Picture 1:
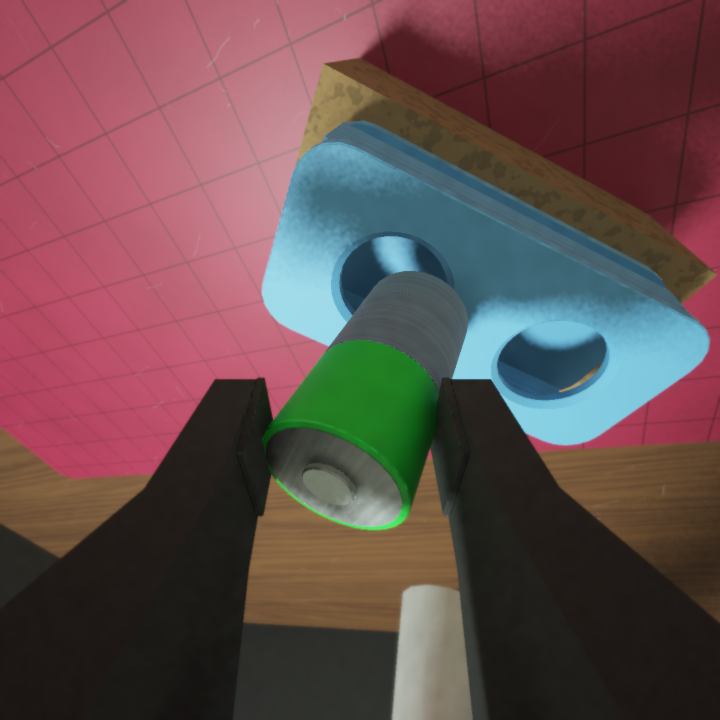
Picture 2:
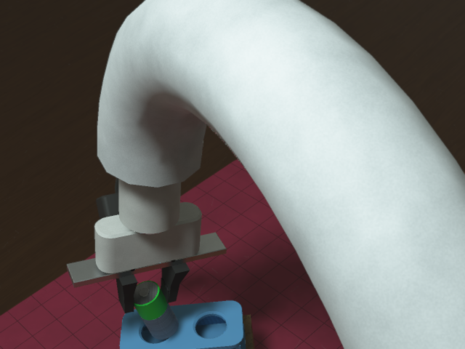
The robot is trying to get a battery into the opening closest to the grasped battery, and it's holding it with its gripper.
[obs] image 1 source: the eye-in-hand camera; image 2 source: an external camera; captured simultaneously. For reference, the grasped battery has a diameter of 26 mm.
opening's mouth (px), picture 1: (391, 292)
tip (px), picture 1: (415, 318)
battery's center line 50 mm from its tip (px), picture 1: (330, 481)
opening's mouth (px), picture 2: (156, 329)
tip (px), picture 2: (164, 327)
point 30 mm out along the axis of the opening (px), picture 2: (150, 306)
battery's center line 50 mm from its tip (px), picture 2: (144, 292)
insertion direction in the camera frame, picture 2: [0.11, 0.78, 0.62]
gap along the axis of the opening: 3.9 mm
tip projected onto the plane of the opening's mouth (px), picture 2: (165, 330)
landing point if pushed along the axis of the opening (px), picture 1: (416, 310)
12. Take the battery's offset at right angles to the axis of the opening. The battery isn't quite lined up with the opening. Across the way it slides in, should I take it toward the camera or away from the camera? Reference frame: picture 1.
toward
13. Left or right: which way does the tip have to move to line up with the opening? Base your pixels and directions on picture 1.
left
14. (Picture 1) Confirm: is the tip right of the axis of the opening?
yes
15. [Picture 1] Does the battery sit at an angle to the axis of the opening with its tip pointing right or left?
right
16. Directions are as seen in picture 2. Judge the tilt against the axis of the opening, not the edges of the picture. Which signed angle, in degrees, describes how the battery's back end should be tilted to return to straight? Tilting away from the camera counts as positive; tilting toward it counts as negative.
+2°
